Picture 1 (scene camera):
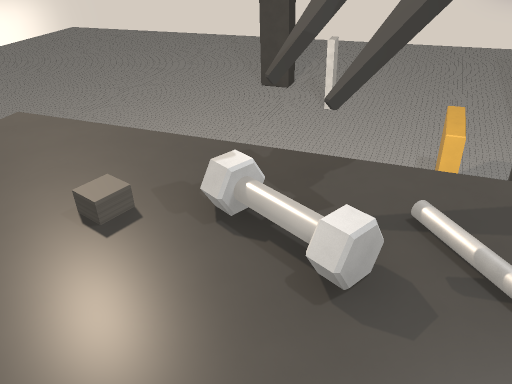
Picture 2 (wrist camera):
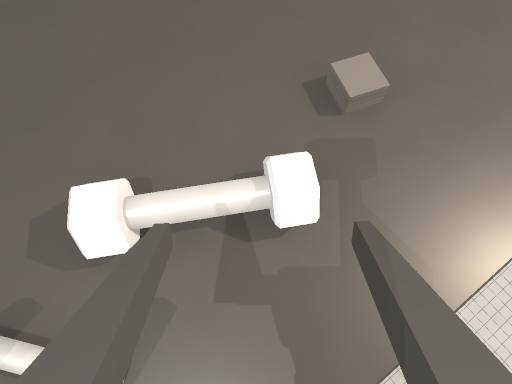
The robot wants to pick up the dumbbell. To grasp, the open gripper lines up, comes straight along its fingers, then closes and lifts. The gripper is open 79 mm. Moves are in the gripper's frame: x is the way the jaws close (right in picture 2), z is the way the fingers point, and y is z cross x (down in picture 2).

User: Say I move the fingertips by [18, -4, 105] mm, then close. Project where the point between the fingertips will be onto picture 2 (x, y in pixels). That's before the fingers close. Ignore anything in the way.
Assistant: [286, 144]

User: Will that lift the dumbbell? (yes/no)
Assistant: no

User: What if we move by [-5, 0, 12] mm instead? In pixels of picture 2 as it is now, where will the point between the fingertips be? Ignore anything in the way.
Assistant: [250, 218]
